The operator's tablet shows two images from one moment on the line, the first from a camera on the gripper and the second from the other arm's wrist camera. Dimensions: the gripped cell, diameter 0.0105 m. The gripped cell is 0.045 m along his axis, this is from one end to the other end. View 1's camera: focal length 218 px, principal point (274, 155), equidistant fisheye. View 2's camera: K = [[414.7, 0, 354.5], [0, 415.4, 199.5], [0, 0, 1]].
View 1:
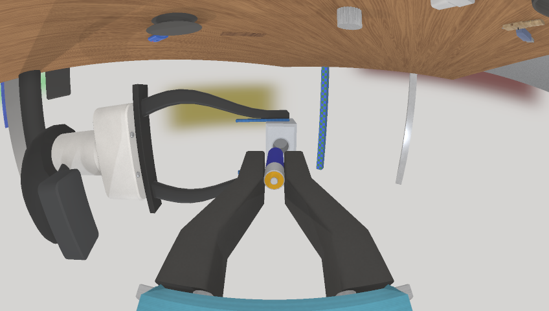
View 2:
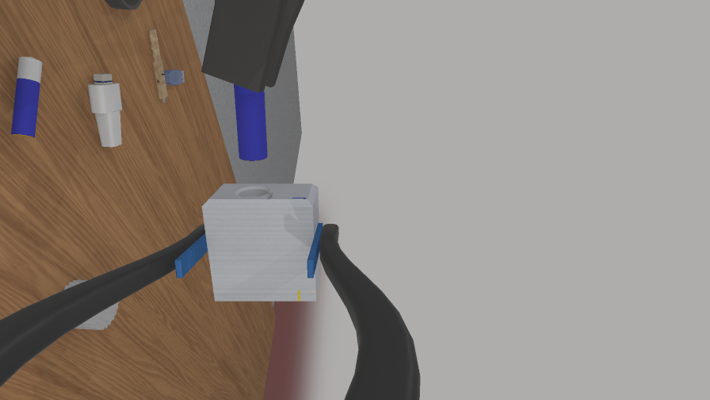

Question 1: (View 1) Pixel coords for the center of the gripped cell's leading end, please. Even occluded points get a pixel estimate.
(275, 154)
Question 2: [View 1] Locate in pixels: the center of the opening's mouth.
(280, 146)
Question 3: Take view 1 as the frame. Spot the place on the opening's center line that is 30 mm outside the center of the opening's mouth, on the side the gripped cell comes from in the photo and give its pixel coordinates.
(281, 157)
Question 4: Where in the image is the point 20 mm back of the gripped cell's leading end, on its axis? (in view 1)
(275, 164)
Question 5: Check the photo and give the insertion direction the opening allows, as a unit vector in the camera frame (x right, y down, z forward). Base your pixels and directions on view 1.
[0.01, -0.26, 0.96]
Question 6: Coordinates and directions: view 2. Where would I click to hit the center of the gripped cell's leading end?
(253, 157)
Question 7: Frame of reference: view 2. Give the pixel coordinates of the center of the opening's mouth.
(253, 191)
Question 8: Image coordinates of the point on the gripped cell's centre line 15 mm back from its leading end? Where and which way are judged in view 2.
(251, 118)
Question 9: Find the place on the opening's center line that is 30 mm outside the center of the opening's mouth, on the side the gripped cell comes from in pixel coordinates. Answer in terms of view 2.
(246, 115)
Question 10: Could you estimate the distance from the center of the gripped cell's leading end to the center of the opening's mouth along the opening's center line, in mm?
14.8
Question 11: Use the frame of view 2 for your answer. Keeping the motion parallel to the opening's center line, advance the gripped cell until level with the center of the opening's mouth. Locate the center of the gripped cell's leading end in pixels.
(256, 194)
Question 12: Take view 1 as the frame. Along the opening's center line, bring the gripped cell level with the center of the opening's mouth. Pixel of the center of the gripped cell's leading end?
(275, 149)
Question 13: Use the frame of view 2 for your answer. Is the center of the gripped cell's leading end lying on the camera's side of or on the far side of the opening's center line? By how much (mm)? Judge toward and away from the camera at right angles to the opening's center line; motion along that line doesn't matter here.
4.3 mm to the camera's side
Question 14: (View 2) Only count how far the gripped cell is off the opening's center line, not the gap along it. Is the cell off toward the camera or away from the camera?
toward the camera
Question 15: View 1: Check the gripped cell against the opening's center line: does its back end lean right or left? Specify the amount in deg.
1° left
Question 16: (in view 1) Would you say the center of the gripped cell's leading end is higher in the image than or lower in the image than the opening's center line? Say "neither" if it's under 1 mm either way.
lower
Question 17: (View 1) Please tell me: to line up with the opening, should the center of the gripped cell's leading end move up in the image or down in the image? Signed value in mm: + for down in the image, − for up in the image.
-2.3
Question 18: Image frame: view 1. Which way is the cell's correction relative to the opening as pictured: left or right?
Right
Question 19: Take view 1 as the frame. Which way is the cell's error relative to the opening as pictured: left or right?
Left
